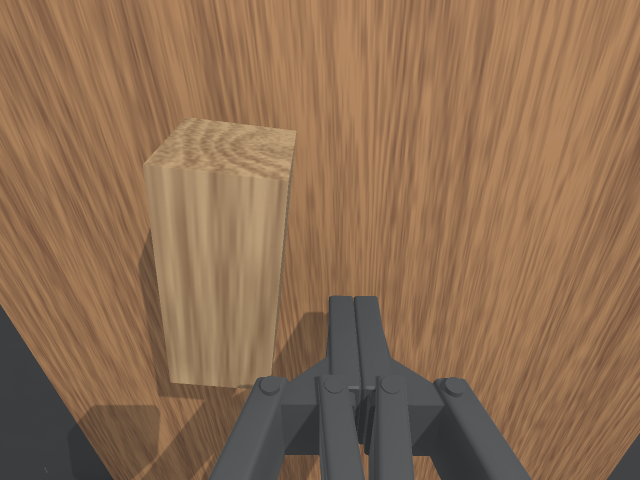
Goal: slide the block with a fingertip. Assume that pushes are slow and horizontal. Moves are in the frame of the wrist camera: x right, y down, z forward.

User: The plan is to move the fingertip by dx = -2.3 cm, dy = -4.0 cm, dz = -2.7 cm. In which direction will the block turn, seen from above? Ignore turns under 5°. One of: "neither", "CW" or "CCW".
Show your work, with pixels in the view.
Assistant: The push goes from [351, 324] to [270, 188].
In the view, it goes mostly up.
The center of mass is at [230, 262]. Projected to the push's height, it's at [233, 253].
The push's line passes right of the center of mass.
Pushing up, right of the center of mass, turns it counterclockwise.
Answer: CCW
